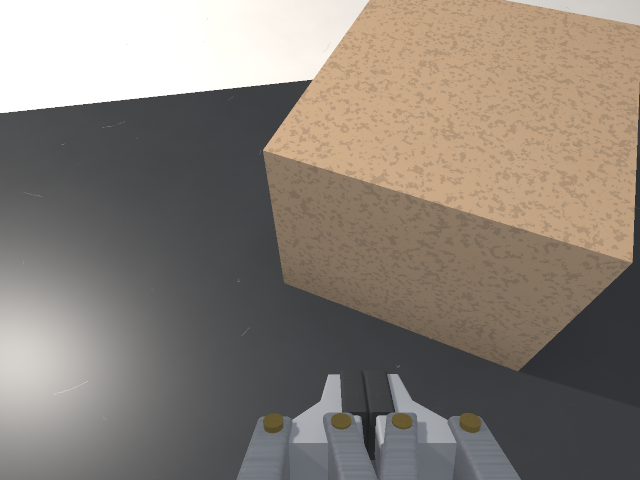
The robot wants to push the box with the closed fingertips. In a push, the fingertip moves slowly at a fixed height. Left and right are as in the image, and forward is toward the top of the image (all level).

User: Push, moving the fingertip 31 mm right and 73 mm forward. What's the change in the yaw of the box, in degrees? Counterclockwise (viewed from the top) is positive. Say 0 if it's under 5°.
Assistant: 0

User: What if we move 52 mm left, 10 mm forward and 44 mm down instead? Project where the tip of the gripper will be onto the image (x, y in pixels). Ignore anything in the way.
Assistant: (210, 401)

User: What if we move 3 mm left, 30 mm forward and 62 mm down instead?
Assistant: (342, 363)

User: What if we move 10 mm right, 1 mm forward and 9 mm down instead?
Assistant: (395, 398)

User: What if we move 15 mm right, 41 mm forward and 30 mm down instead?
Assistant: (392, 304)

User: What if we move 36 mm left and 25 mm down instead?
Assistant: (244, 416)

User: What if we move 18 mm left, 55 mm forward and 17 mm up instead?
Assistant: (297, 200)
